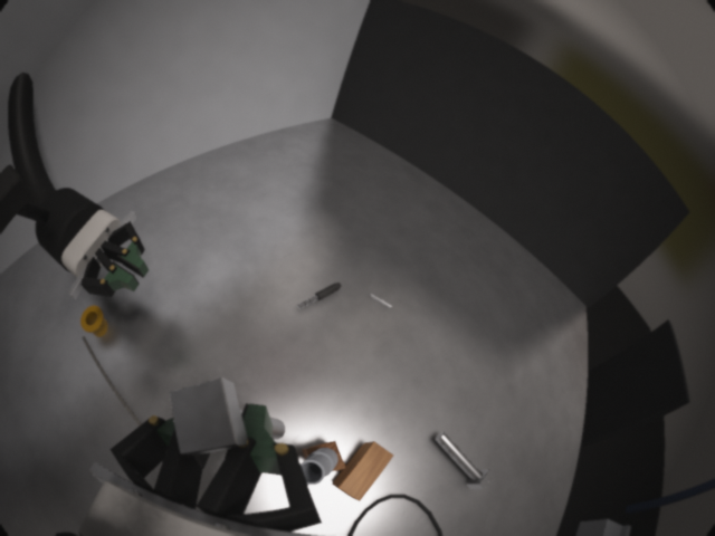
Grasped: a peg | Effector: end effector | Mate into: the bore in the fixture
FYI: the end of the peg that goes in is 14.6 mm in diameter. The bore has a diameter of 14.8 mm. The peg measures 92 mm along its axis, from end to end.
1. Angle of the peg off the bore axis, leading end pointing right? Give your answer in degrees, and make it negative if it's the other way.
1
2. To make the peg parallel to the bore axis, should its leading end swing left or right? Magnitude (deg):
1° left
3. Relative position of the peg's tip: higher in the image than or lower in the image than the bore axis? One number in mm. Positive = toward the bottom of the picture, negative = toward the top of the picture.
-28.3
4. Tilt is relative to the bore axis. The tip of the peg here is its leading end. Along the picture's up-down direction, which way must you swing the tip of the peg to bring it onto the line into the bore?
Upward
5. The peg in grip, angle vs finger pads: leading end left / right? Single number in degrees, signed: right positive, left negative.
2
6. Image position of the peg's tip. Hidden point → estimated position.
(275, 428)
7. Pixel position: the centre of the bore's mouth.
(311, 472)
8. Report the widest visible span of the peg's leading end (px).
18
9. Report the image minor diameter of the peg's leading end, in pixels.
17
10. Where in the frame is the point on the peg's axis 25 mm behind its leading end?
(262, 427)
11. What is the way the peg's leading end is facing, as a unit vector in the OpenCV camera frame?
[0.03, 0.57, 0.82]
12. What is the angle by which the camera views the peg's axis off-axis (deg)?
18
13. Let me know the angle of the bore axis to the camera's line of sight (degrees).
14
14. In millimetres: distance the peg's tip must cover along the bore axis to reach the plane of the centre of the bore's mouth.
Hard to tell when looking along the axis: about 0 to 4 mm. A look from the side would settle it.
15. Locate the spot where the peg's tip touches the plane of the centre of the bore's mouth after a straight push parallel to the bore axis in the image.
(276, 428)
